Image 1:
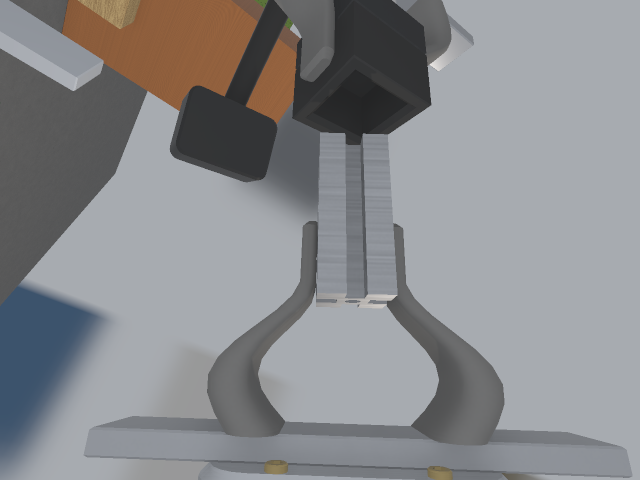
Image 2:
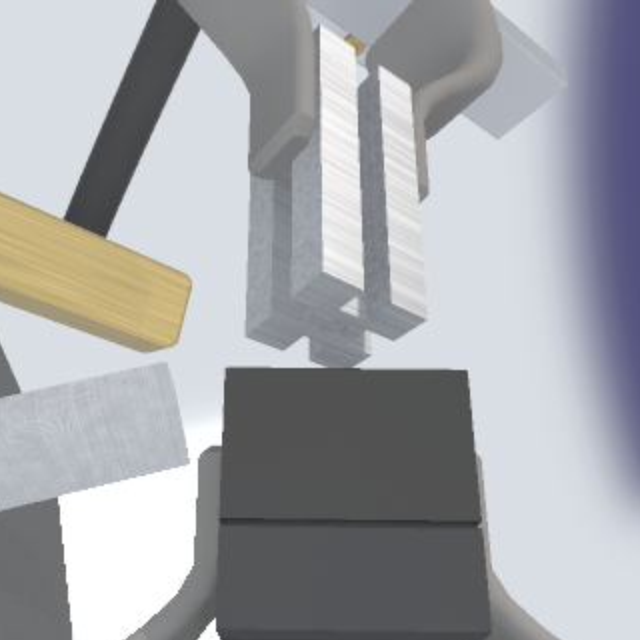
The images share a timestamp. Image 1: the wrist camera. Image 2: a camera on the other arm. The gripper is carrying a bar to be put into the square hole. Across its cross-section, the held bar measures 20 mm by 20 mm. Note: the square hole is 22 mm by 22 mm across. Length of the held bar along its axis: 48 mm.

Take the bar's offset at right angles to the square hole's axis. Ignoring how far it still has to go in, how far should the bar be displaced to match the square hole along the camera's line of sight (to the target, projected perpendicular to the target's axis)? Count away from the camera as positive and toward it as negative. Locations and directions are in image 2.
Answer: +4 mm
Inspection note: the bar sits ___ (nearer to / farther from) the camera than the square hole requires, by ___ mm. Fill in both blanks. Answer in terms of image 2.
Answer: Nearer to, 4 mm
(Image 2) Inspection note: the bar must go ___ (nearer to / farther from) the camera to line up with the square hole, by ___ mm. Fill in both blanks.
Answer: Farther from, 4 mm
